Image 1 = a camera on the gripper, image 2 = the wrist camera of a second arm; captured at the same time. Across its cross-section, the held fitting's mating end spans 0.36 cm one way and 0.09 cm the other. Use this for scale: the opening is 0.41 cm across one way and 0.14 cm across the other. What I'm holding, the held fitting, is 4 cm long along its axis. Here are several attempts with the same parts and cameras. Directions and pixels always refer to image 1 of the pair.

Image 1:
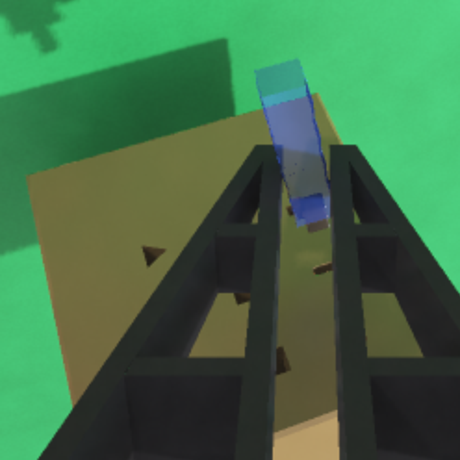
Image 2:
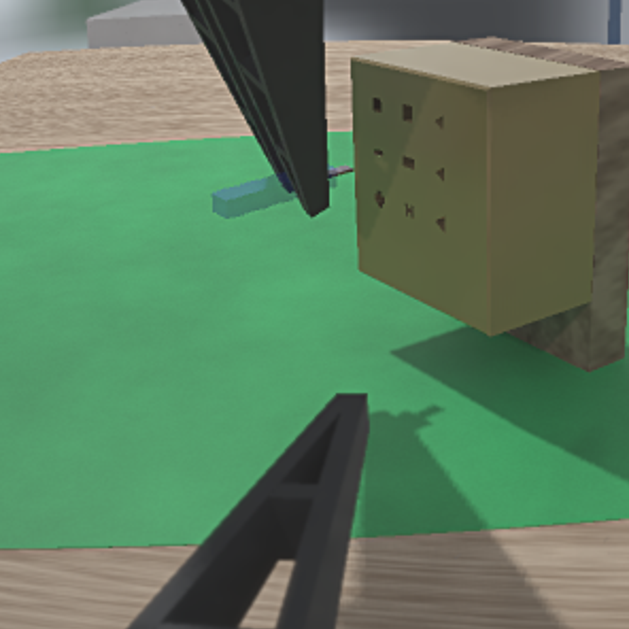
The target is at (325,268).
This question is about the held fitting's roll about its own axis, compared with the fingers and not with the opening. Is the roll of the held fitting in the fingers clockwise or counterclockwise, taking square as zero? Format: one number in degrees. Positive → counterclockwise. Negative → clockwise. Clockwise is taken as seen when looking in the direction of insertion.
14
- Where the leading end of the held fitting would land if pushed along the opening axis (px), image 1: (317,257)

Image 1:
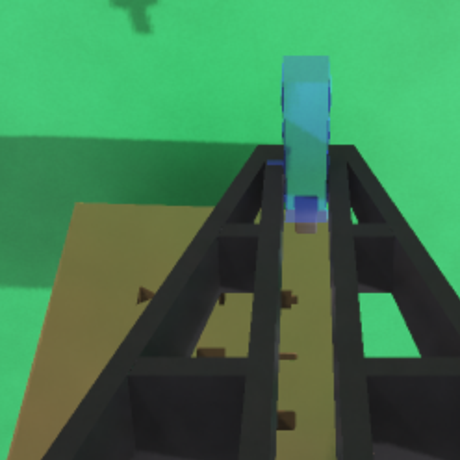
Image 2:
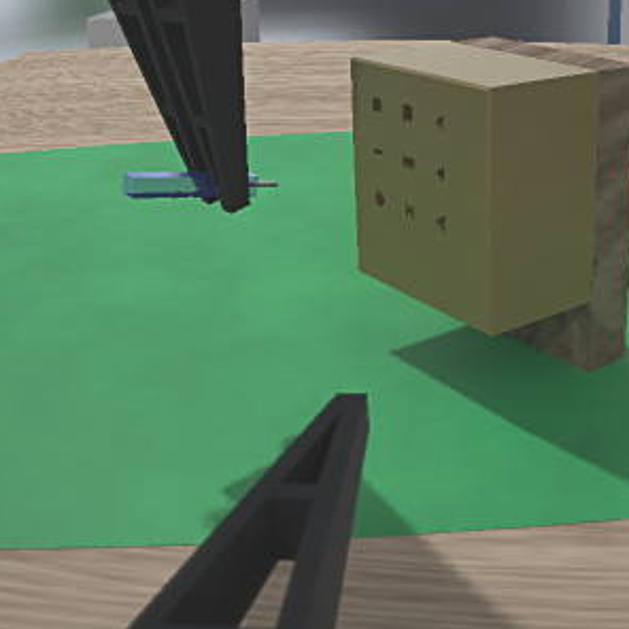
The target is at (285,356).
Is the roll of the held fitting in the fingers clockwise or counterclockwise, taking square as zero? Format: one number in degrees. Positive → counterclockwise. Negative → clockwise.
0
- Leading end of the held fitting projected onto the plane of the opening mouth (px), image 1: (297,342)

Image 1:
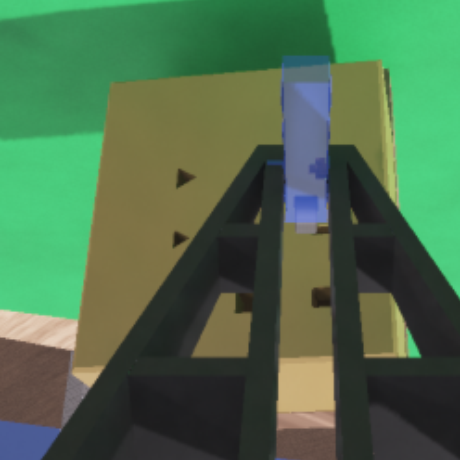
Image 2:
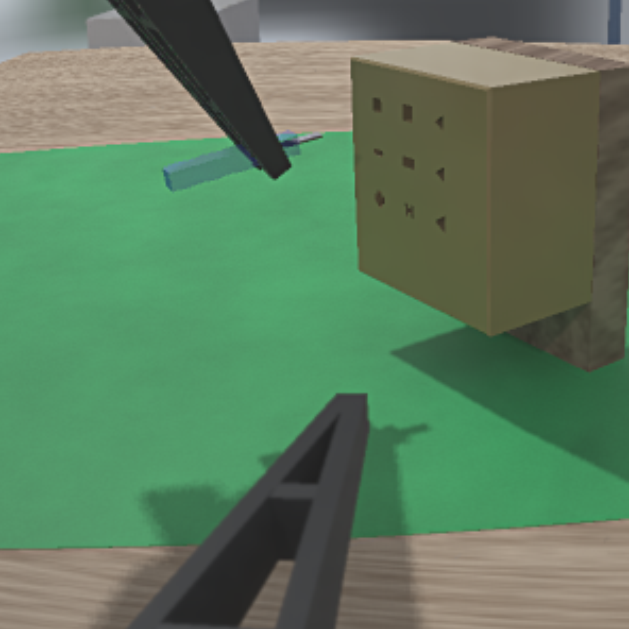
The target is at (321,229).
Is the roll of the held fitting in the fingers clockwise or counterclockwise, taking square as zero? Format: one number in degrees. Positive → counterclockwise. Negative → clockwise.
0
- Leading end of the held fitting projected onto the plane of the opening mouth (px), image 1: (320,270)
